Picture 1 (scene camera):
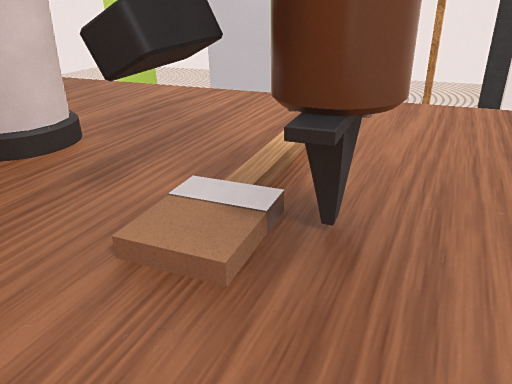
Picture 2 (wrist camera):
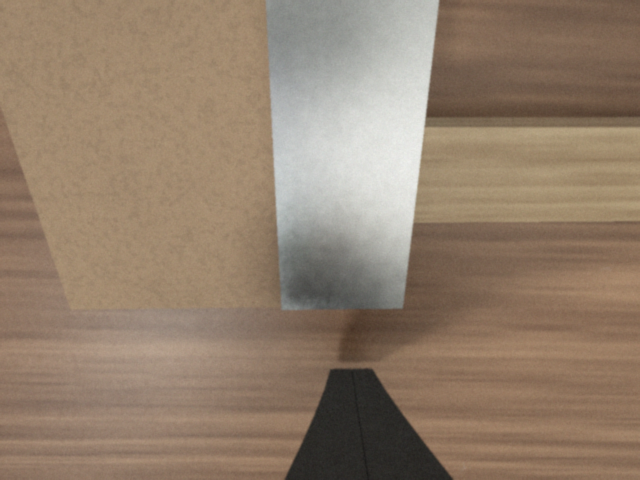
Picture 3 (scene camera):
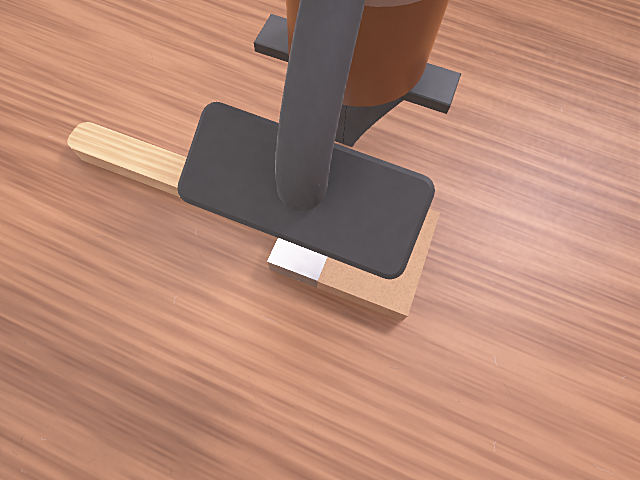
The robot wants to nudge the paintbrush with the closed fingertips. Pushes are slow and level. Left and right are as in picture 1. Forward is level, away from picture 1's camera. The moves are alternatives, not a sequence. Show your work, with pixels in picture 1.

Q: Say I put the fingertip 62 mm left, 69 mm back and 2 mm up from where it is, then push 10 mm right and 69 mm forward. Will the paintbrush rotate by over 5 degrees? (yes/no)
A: Center of mass: (238, 191)
Path: (186, 316) to (227, 220)
The line of the push goes through the center of mass.
That leaves almost no lever to turn it.
Answer: no

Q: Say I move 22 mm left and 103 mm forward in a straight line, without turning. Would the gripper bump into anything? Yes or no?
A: Path of the gripper's tip: (329, 220) to (276, 152)
Height above the table: 4 mm to 4 mm
After 77 mm, a finger hits the paintbrush at (286, 151).
Answer: Yes

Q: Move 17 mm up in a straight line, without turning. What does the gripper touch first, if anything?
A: Path of the gripper's tip: (329, 220) to (331, 190)
Height above the table: 4 mm to 21 mm
Nothing is in the way.
Answer: Nothing

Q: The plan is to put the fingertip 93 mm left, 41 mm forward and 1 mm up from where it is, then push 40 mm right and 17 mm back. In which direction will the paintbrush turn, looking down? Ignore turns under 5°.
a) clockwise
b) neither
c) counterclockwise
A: Center of mass: (238, 191)
Path: (163, 189) to (227, 200)
Looking along the push, its line passes 11 mm right of the center of mass.
Pushing on the right turns it counterclockwise.
Answer: c

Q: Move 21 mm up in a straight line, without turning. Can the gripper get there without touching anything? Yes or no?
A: Path of the gripper's tip: (329, 220) to (332, 183)
Height above the table: 4 mm to 25 mm
Nothing is in the way.
Answer: Yes

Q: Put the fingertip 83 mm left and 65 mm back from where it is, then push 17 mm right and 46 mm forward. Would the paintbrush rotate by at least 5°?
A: Center of mass: (238, 191)
Path: (132, 313) to (195, 243)
The line of the push goes through the center of mass.
That leaves almost no lever to turn it.
Answer: No.
